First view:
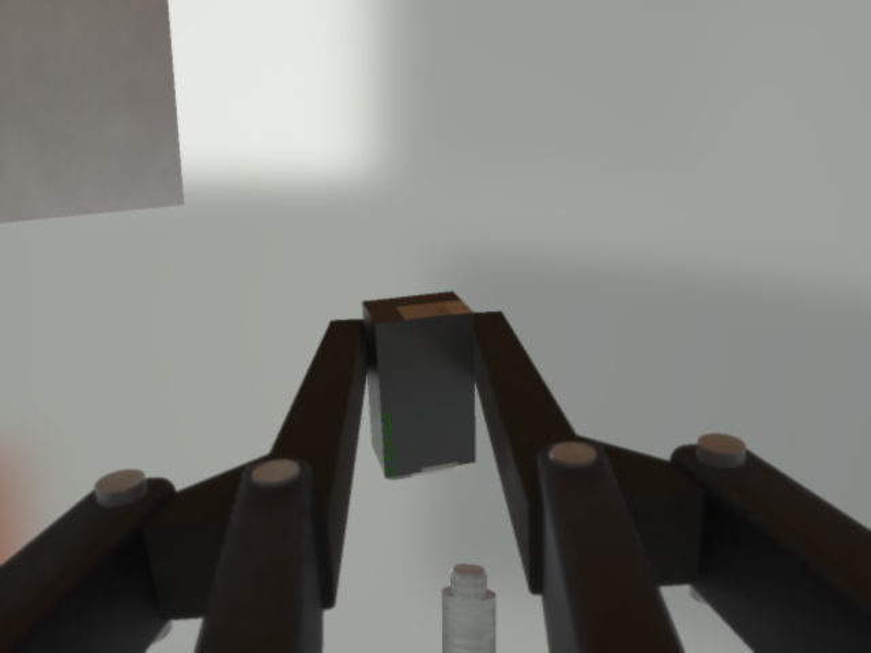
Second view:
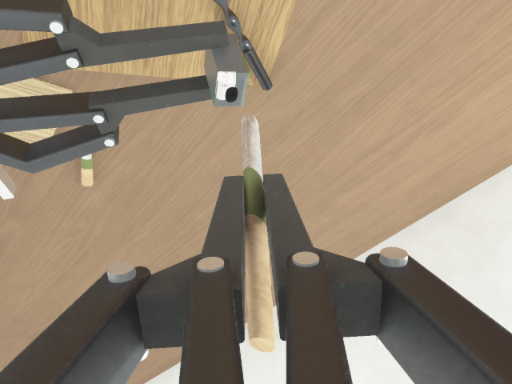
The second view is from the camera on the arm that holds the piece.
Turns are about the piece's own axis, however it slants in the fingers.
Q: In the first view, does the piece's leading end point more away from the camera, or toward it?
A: Toward
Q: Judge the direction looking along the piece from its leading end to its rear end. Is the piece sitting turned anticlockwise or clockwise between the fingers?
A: Clockwise
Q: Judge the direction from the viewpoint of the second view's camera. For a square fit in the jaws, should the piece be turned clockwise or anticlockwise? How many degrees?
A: 16° clockwise
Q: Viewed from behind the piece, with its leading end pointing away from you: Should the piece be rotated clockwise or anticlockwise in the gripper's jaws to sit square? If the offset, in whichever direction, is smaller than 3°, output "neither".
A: Clockwise
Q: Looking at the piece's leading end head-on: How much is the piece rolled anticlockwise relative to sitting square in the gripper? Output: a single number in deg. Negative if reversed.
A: -16
